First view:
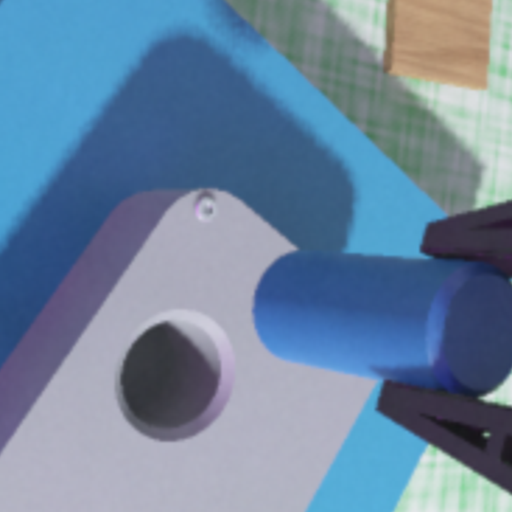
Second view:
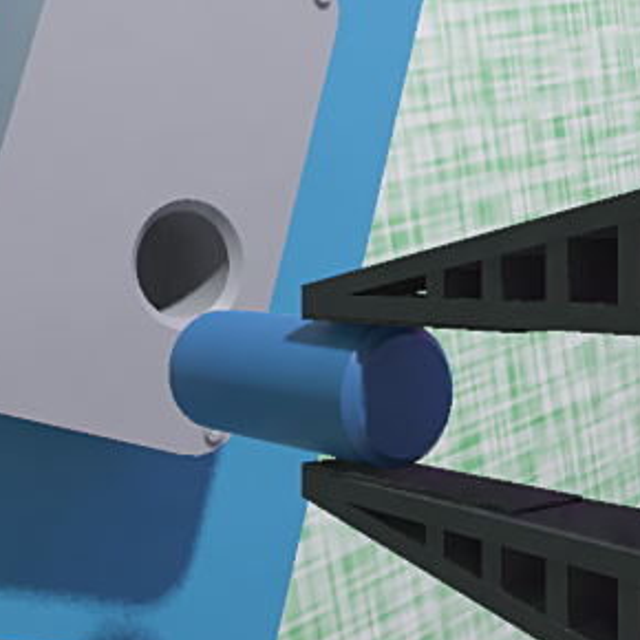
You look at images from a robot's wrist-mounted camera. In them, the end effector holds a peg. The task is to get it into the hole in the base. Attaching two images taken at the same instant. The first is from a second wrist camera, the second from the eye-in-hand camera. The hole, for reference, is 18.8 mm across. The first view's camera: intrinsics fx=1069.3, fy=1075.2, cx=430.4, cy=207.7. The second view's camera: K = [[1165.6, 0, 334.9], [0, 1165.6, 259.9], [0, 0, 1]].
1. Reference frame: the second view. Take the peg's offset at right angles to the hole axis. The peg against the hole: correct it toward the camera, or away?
away
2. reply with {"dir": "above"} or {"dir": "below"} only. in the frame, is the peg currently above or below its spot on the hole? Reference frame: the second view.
{"dir": "below"}
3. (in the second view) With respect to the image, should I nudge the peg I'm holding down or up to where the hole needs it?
up
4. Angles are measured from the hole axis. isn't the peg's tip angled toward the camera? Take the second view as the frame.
no
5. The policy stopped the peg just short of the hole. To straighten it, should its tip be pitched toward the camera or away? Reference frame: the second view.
Its tip should be pitched toward the camera.
